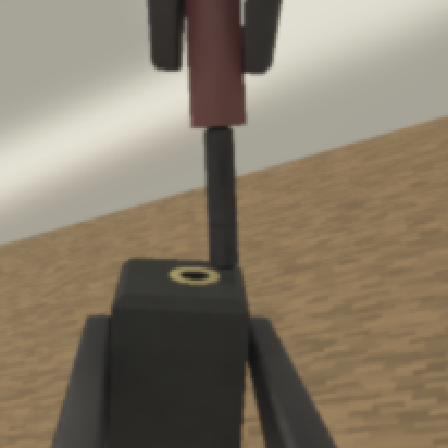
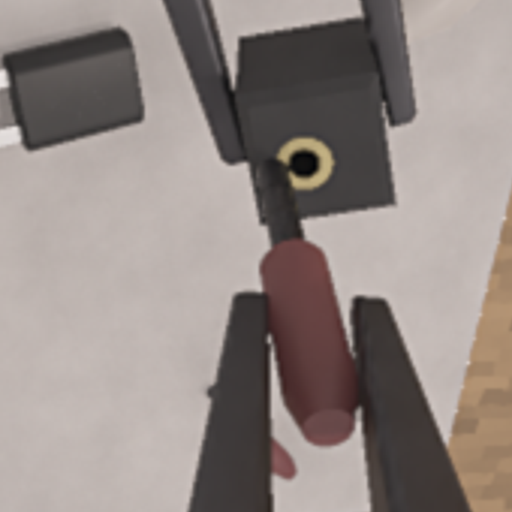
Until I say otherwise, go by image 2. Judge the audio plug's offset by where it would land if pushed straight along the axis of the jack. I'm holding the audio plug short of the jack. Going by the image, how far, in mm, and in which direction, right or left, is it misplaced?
6.3 mm, left
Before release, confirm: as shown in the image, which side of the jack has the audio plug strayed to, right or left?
Left
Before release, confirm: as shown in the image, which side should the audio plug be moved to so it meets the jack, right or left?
Right
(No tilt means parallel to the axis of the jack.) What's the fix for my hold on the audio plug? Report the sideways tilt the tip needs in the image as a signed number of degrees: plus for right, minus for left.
6°
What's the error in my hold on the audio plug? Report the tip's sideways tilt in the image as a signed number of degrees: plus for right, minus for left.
-6°
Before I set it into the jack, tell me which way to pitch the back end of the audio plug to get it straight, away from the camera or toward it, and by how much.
Toward the camera by 10°
